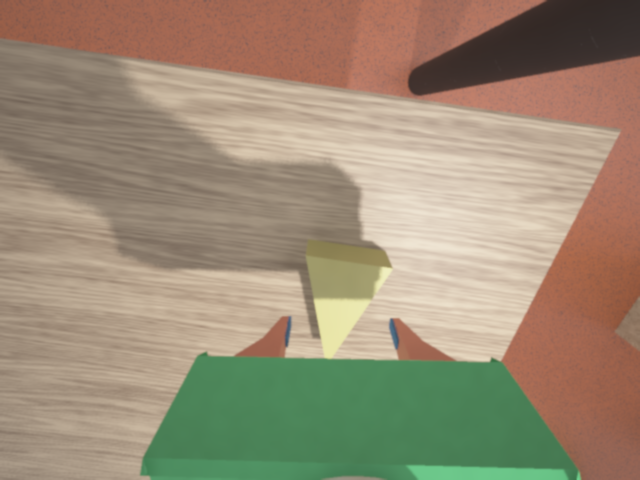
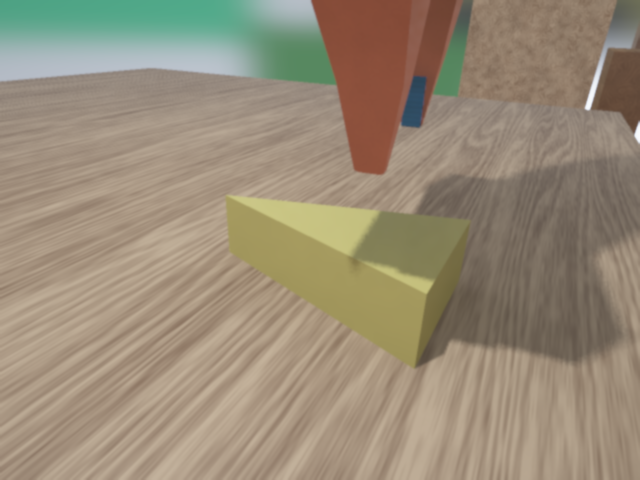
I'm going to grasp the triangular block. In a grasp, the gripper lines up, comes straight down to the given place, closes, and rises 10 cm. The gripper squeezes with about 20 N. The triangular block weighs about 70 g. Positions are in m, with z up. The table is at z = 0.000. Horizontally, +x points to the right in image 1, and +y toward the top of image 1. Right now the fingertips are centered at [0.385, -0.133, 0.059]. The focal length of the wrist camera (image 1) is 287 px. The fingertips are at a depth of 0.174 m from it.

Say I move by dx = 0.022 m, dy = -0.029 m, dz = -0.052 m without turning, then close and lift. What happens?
A finger hits the triangular block on the way in.

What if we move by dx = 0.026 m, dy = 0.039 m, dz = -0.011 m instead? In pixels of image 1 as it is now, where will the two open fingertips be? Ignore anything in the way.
[336, 255] and [437, 256]

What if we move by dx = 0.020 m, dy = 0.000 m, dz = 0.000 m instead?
[324, 320] and [422, 322]

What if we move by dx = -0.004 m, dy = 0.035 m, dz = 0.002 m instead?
[281, 271] and [388, 273]

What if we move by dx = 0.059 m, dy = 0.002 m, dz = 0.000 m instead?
[389, 319] and [489, 321]
